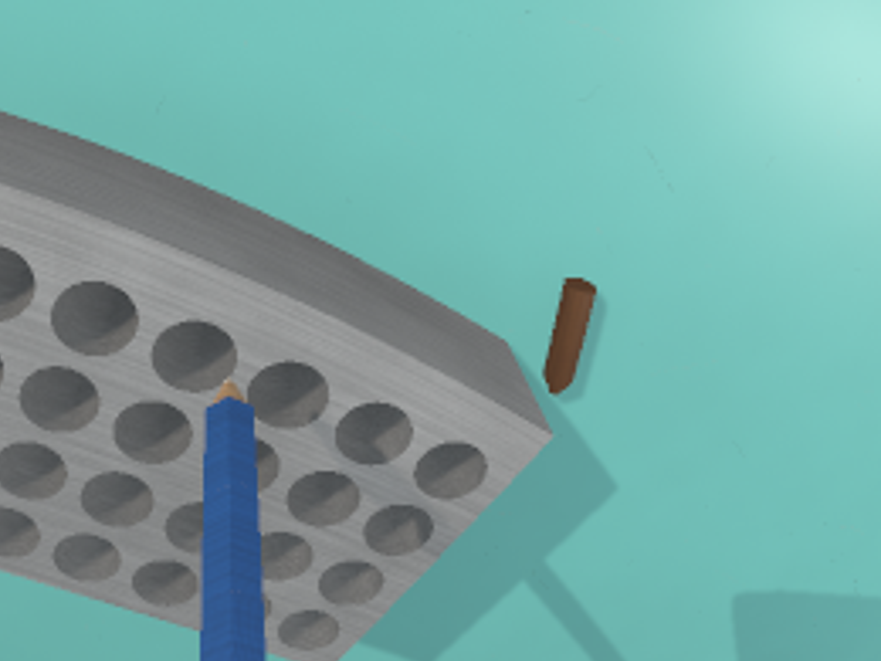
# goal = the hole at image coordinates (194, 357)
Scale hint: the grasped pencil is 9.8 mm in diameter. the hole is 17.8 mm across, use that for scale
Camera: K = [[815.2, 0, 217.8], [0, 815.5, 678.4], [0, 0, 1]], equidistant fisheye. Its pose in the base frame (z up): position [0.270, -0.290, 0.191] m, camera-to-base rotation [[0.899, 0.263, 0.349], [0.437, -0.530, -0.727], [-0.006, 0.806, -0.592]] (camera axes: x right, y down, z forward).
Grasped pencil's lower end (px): (229, 379)
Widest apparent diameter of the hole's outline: 86 px
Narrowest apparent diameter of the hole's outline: 72 px
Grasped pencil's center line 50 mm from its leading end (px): (232, 564)
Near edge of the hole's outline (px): (194, 320)
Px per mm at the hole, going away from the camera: 4.1
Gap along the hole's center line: 13.3 mm
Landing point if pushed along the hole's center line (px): (228, 344)
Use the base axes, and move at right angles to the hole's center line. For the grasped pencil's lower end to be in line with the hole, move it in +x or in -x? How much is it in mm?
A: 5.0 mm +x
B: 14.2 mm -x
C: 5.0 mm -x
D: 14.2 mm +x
C
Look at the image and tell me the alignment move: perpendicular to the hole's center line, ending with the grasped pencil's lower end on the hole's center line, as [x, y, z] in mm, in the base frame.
[-5.0, -5.9, 0.0]
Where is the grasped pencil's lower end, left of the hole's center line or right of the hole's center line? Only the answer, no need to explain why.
Right
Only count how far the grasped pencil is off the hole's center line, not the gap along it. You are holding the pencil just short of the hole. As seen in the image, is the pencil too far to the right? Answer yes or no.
Yes
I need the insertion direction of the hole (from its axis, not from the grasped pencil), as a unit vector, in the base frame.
[0.00, 0.00, -1.00]
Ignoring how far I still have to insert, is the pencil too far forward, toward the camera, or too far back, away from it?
It's too far forward.
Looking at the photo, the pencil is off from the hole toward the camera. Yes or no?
Yes
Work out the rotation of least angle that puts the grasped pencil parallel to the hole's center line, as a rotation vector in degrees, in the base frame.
[0, 0, 0]
